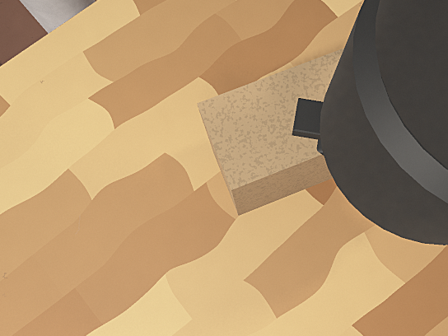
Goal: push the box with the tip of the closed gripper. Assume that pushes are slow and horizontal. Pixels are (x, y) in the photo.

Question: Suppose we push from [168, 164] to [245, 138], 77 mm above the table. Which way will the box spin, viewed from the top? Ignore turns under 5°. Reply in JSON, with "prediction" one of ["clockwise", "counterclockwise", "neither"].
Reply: {"prediction": "neither"}
